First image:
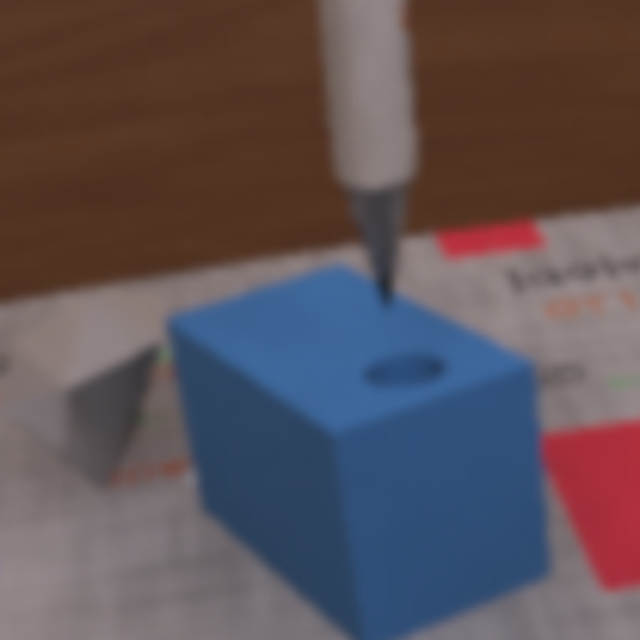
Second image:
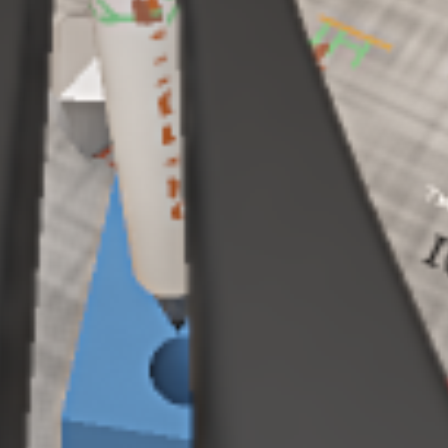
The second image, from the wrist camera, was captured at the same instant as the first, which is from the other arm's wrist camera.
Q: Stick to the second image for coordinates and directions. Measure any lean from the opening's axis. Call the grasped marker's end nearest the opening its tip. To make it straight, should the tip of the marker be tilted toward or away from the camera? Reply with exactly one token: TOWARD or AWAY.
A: TOWARD
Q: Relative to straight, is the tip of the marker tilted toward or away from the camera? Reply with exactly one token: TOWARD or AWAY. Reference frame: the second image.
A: AWAY
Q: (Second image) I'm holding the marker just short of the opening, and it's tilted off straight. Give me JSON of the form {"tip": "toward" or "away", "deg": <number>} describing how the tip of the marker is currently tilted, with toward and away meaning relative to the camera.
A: {"tip": "away", "deg": 11}
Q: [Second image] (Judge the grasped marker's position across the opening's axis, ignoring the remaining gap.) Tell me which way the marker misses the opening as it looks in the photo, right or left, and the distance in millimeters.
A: Left, 1.8 millimeters
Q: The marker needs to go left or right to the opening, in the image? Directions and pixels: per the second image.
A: Right
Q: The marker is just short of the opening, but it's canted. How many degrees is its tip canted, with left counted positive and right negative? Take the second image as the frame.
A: -4°
